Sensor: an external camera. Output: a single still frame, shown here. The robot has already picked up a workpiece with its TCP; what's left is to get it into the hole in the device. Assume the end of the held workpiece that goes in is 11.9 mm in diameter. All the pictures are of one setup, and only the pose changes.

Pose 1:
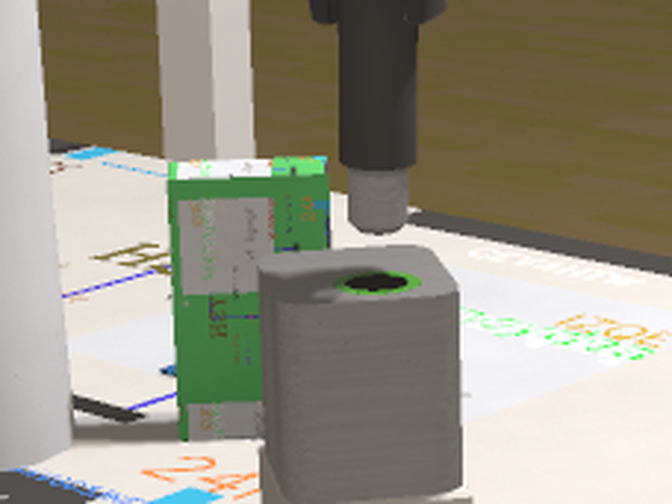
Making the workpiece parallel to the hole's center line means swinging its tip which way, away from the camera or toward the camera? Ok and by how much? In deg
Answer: toward, 3°
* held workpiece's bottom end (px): (378, 228)
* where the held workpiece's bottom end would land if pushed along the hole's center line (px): (379, 271)
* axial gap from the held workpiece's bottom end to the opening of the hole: 8.6 mm

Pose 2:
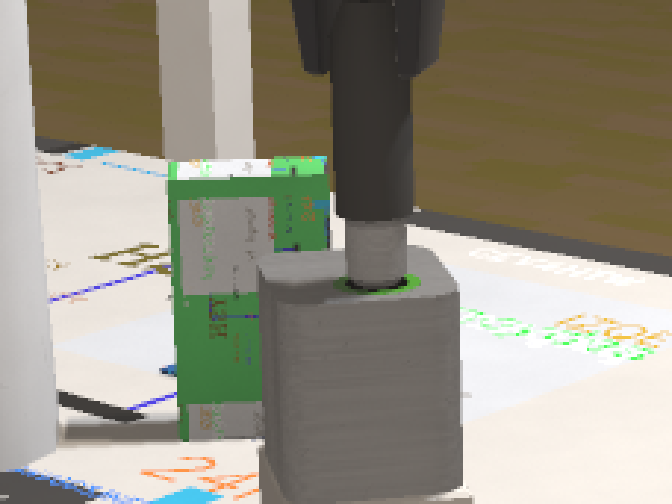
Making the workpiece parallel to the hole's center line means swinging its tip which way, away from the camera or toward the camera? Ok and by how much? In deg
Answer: 0°
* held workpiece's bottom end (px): (376, 282)
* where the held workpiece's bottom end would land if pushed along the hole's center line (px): (376, 282)
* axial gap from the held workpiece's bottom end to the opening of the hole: 0.1 mm

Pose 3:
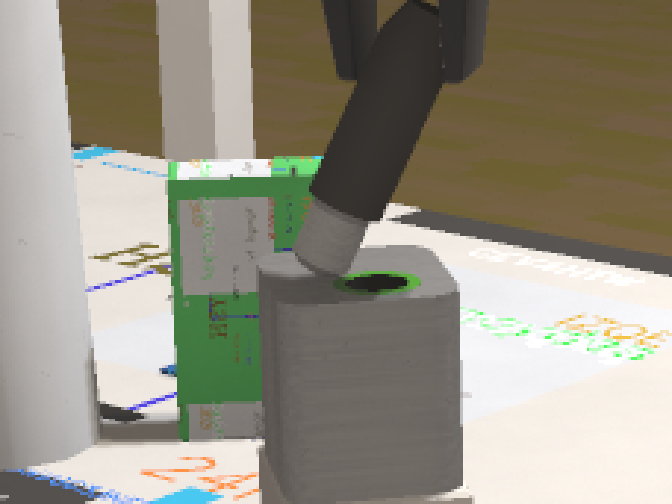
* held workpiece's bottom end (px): (316, 267)
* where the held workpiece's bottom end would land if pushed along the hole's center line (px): (317, 281)
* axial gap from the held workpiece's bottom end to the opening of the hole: 2.8 mm

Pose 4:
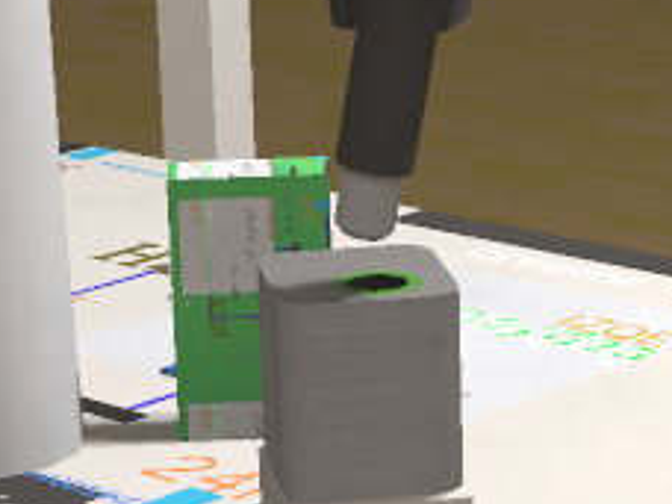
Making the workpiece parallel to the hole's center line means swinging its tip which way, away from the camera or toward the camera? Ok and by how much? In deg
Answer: toward, 3°
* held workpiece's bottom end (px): (362, 234)
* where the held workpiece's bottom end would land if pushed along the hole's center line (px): (364, 283)
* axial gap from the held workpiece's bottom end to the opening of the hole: 9.9 mm

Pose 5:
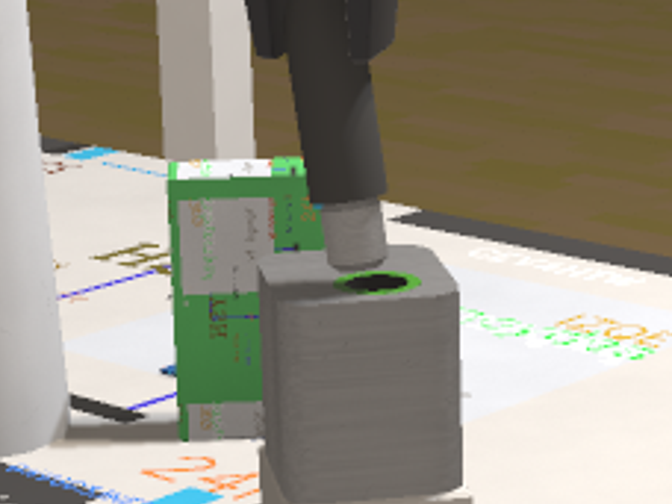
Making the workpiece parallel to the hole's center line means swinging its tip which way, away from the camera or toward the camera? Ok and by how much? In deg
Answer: away, 6°
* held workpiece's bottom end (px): (359, 267)
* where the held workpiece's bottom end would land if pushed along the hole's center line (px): (360, 286)
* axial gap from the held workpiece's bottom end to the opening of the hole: 3.8 mm

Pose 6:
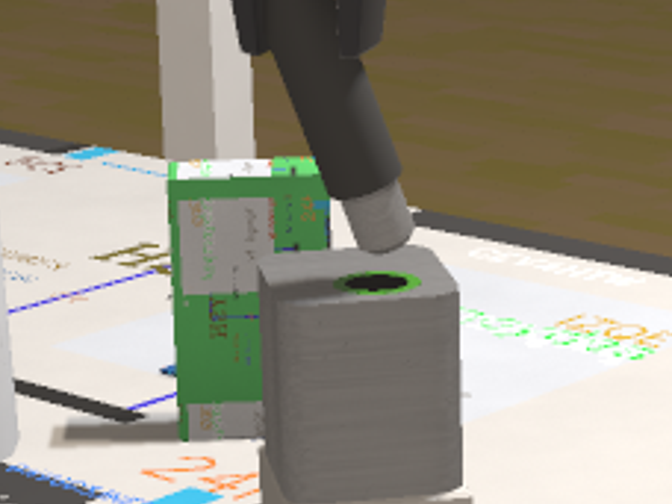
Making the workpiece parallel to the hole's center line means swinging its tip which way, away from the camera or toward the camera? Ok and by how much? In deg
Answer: toward, 8°
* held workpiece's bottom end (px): (389, 244)
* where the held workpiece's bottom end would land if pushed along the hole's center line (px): (390, 278)
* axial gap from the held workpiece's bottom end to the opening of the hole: 6.9 mm

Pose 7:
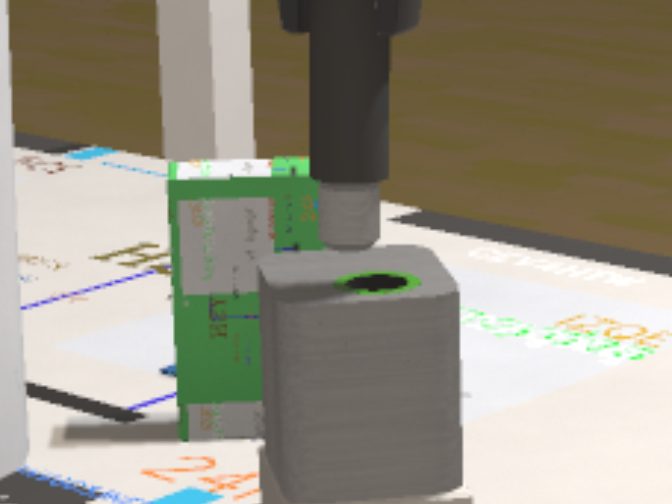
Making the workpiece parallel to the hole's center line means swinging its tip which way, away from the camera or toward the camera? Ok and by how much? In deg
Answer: 0°
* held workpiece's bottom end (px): (349, 246)
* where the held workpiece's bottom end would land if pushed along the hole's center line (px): (350, 286)
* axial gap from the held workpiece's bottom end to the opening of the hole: 8.0 mm
